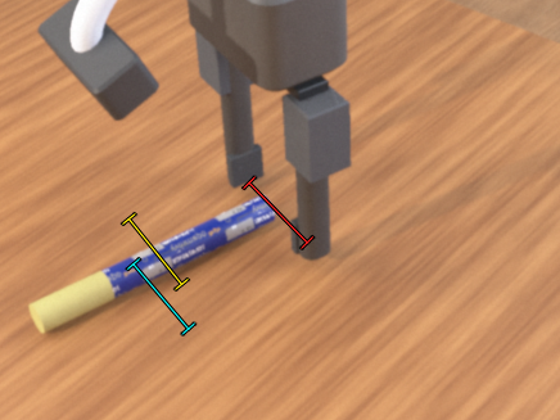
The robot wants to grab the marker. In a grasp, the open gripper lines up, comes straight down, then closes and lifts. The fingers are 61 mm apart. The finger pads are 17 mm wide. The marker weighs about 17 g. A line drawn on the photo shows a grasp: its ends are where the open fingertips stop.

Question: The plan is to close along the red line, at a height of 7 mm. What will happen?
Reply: It's held firmly, and lifts cleanly.
